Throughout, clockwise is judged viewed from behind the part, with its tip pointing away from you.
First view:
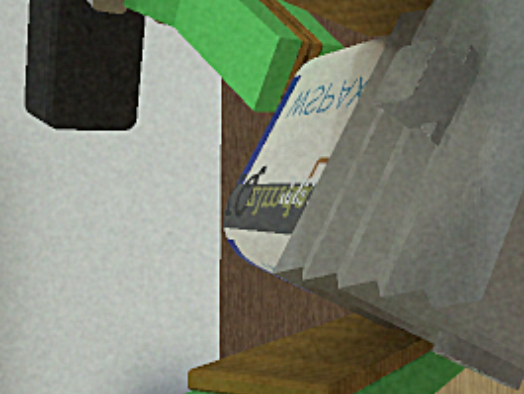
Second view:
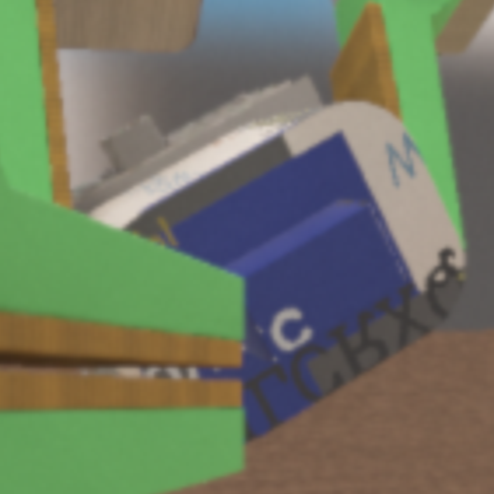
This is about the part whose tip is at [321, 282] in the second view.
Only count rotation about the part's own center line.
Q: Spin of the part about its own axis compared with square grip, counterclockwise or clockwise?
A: Clockwise
